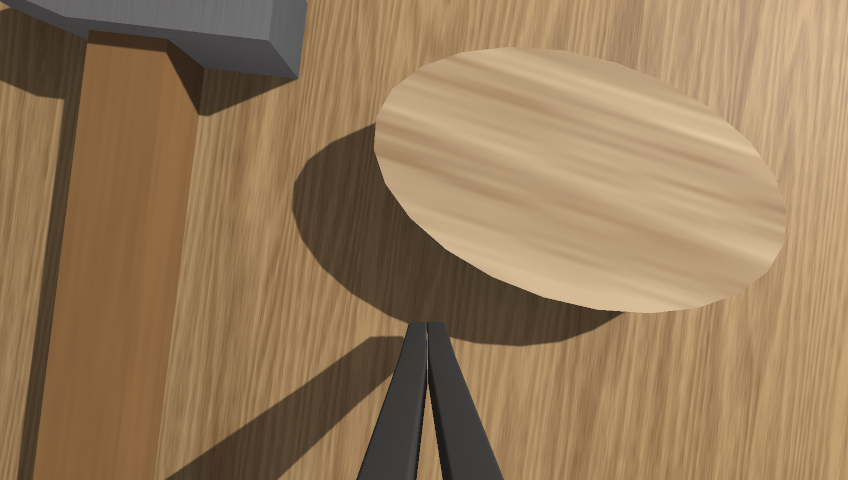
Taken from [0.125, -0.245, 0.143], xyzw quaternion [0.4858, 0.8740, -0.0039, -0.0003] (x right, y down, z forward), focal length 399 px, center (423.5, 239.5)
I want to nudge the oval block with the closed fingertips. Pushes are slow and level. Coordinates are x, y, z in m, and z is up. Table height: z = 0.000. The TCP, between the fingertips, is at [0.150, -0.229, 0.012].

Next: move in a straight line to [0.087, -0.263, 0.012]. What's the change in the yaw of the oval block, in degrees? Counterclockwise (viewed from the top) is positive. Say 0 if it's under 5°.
-34

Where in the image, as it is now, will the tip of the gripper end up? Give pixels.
[440, 116]

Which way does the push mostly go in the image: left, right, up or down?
up

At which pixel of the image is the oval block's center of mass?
[562, 186]

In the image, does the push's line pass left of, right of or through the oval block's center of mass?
Left of it

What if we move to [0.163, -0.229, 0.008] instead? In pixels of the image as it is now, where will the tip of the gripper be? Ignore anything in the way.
[406, 365]

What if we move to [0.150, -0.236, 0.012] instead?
[407, 323]
